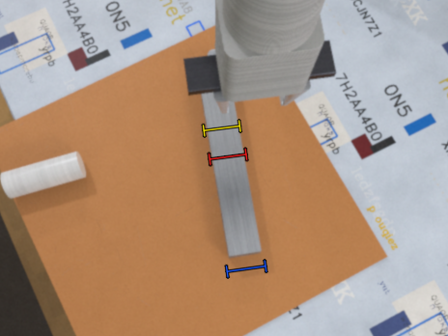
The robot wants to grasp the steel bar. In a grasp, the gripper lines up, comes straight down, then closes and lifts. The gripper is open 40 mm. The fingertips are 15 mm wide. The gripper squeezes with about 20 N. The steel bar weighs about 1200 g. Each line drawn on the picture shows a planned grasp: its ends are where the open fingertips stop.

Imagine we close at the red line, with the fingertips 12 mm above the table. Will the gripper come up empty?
No
